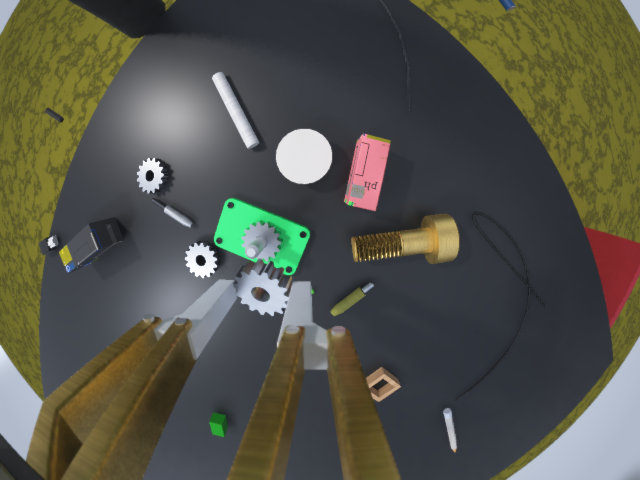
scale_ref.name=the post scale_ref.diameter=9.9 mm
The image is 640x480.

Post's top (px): (251, 252)
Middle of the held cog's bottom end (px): (266, 282)
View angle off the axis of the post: 22 degrees
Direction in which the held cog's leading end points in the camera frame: [0.18, -0.51, 0.84]
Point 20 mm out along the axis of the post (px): (242, 261)
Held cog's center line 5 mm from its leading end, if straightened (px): (264, 286)
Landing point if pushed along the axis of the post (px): (276, 263)
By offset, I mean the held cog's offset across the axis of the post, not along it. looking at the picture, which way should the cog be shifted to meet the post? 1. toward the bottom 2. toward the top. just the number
2
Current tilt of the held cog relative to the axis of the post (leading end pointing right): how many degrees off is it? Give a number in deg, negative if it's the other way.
10
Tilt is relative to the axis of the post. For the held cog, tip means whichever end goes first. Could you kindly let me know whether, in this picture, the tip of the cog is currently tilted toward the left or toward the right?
The tip is tilted toward the right.
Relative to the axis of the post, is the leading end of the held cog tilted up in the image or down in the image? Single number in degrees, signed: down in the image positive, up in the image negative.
-18
